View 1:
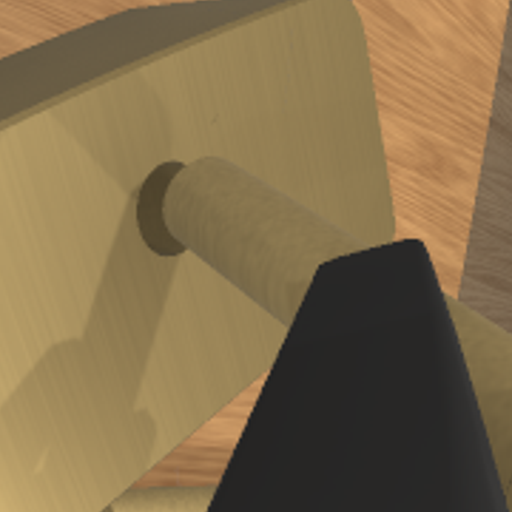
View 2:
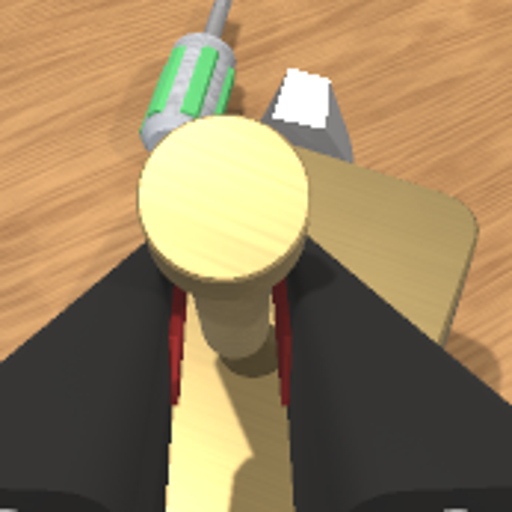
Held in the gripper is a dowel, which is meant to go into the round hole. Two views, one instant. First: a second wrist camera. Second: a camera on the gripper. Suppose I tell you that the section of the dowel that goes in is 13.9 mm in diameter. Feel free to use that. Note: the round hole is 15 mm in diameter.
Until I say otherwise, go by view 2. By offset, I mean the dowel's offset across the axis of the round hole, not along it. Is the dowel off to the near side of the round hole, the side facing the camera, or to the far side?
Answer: near
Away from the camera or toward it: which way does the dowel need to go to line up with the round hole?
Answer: away
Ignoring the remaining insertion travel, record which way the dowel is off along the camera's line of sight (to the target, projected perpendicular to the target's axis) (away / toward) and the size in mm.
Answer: Toward, 1.0 mm
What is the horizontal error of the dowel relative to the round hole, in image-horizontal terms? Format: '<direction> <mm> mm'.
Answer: left 3.8 mm
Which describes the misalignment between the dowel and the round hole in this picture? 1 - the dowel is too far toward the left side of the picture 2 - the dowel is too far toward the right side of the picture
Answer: 1
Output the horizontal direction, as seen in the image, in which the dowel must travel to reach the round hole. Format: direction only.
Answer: right
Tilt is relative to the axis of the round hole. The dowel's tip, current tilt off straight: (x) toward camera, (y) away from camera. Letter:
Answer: y
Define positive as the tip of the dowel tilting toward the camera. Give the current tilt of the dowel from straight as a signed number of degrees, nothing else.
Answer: -23
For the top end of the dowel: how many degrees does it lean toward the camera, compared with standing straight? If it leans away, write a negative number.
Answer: +23°
